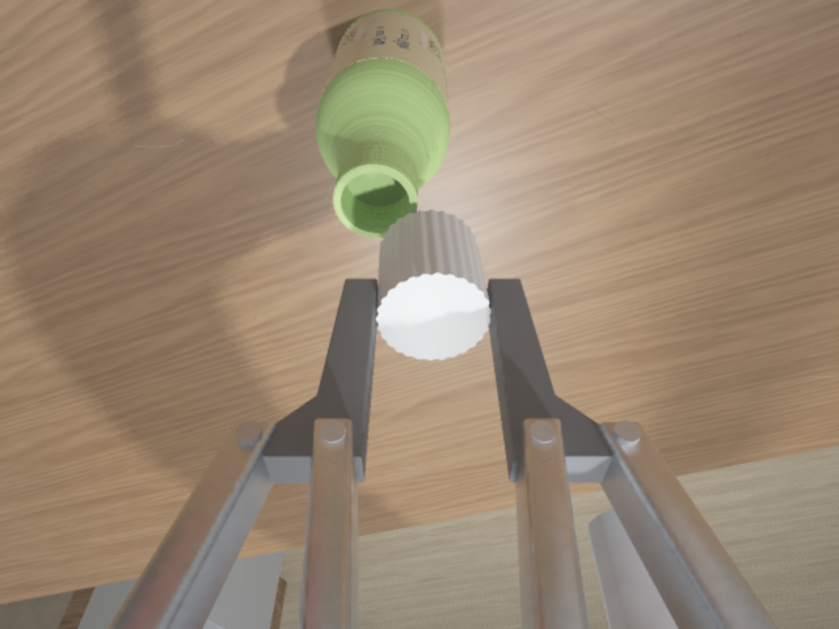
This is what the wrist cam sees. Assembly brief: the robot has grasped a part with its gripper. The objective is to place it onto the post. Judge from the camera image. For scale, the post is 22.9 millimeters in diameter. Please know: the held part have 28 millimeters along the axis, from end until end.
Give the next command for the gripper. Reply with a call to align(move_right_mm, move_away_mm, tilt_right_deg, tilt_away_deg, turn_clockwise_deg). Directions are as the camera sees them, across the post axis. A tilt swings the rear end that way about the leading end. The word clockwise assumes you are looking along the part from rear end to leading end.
align(-15.1, -11.3, -2, 3, 0)
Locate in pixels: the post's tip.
(375, 204)
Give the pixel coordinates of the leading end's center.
(428, 253)
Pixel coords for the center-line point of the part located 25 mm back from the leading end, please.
(433, 311)
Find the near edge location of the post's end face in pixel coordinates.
(375, 166)
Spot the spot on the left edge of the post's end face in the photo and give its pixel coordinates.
(334, 202)
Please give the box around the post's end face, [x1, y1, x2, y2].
[334, 166, 416, 237]
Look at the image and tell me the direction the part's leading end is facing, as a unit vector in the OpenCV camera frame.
[-0.03, -0.65, 0.76]
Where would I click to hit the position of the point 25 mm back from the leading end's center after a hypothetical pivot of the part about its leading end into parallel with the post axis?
(429, 314)
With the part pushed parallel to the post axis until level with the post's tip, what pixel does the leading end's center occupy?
(428, 241)
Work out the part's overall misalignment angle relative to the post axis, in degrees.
3 deg
